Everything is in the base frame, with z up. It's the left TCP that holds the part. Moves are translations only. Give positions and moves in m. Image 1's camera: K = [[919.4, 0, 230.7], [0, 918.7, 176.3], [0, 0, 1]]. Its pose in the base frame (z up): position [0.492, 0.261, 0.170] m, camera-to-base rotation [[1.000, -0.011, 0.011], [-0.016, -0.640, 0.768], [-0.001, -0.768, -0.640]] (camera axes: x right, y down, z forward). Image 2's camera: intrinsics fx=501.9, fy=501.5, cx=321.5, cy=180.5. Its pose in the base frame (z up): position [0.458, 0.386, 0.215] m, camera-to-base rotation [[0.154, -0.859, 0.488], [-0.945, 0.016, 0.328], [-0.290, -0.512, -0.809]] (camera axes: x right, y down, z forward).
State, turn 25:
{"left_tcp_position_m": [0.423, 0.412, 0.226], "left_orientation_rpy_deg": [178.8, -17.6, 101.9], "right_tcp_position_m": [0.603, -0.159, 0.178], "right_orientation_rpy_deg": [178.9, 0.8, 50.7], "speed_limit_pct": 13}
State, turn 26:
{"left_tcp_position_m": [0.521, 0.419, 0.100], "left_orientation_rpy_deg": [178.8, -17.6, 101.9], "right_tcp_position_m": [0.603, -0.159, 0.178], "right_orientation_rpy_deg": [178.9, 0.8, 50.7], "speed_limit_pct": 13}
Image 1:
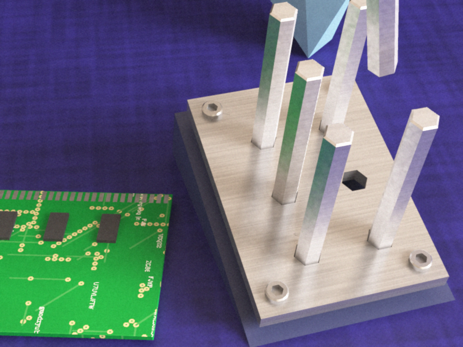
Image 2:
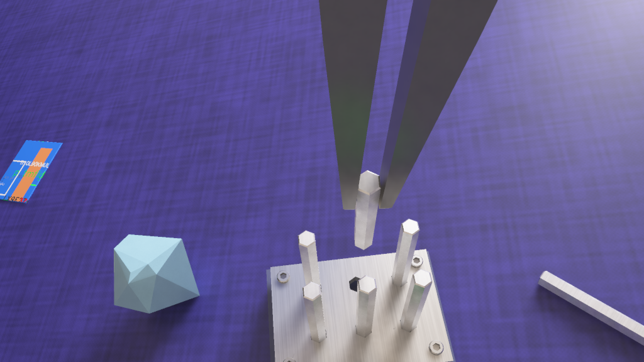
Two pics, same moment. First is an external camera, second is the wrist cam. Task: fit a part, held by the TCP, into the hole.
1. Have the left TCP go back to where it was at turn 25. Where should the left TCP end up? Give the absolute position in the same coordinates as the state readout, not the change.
[0.423, 0.412, 0.226]

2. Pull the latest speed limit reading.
13%

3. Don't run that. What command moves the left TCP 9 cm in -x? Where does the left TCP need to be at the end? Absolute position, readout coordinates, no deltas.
[0.431, 0.419, 0.100]

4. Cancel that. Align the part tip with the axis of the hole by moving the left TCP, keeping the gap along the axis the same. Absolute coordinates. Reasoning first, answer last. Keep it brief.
Now at [0.521, 0.419, 0.100]
Move by [0.002, 0.002, 0.000]
x: 0.521 + 0.002 = 0.523
y: 0.419 + 0.002 = 0.421
z: 0.100 + 0.000 = 0.100
Final answer: [0.523, 0.421, 0.100]
